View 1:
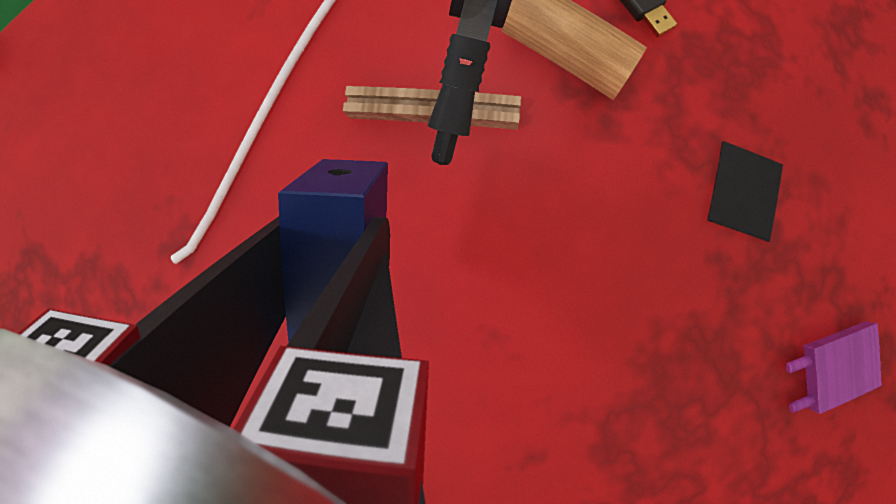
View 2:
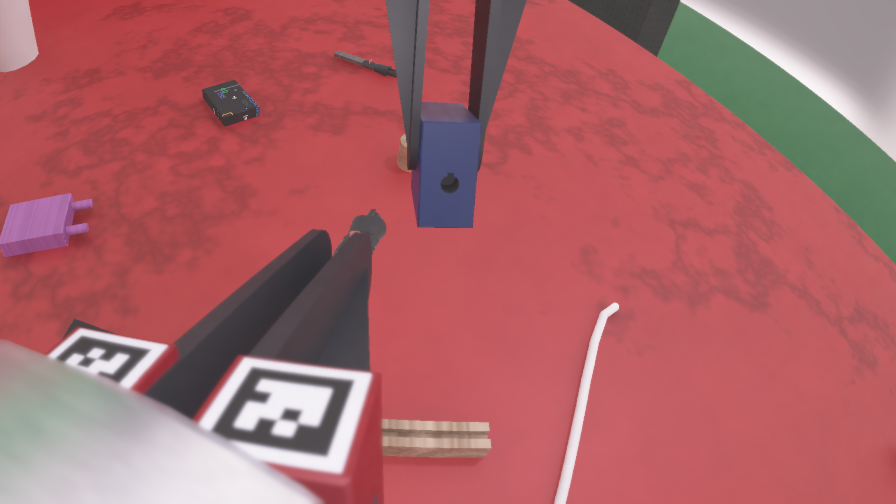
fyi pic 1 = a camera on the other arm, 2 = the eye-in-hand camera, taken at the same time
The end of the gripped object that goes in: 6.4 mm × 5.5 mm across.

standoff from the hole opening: 1 mm

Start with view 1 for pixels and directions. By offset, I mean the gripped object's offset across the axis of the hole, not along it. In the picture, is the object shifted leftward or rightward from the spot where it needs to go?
It's shifted rightward.

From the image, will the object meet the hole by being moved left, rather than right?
Yes
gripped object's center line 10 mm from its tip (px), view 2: (368, 228)

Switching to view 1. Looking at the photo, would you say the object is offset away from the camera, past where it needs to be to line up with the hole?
Yes

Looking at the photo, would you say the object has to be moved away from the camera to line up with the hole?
No
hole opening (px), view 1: (339, 171)
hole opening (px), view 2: (449, 184)
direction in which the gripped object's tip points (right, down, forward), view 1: [-0.23, 0.88, 0.41]
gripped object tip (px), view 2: (374, 218)

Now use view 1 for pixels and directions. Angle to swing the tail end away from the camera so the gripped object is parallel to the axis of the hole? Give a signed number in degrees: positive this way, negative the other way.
4
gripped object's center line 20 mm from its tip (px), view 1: (458, 88)
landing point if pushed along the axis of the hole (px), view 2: (374, 217)
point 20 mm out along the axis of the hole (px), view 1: (341, 89)
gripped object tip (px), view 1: (440, 162)
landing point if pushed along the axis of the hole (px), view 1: (440, 167)
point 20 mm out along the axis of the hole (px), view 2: (458, 205)

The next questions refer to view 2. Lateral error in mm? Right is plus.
-26 mm

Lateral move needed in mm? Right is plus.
26 mm

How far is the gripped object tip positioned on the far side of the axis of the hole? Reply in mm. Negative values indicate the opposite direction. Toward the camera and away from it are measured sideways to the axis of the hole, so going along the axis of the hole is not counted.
7
